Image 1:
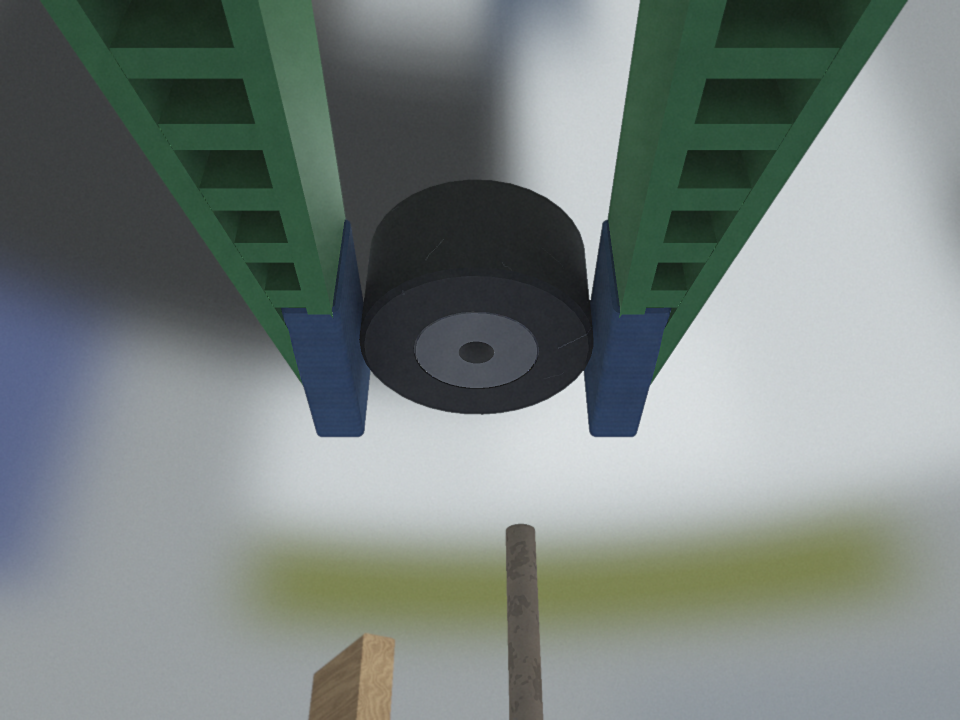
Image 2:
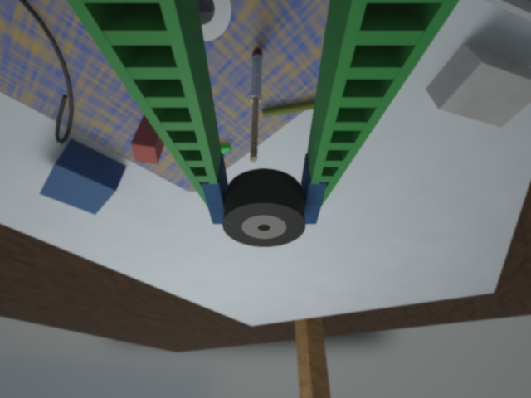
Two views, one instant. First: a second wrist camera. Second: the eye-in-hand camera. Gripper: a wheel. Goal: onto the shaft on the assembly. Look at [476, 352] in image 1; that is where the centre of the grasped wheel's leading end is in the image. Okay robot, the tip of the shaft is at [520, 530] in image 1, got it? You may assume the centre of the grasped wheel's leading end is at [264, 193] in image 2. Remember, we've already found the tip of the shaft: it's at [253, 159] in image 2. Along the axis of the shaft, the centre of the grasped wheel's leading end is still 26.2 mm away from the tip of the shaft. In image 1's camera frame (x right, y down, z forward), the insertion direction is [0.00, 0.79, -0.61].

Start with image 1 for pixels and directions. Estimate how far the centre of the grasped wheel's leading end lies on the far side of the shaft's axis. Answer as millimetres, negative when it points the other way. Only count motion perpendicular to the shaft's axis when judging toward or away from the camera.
-4.4
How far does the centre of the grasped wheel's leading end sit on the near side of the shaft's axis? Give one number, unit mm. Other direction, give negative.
4.4
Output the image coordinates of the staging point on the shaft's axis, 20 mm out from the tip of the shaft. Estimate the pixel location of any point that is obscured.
[516, 404]
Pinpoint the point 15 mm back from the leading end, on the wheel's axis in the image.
[477, 277]
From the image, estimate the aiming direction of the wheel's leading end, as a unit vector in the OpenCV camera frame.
[-0.01, 0.79, -0.61]
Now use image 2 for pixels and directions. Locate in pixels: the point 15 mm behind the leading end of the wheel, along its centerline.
[264, 221]
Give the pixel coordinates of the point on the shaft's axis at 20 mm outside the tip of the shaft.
[252, 188]
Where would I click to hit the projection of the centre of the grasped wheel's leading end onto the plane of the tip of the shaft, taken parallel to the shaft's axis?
[264, 153]
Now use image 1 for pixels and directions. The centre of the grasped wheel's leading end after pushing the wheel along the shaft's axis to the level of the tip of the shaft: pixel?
[475, 515]
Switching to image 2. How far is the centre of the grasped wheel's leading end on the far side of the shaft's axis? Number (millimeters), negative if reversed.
-4.5
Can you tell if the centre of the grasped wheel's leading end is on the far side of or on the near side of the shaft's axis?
Near side
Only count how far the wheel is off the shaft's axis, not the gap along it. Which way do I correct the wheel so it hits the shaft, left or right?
left
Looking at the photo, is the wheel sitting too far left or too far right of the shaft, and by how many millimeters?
Too far right, 5.7 mm
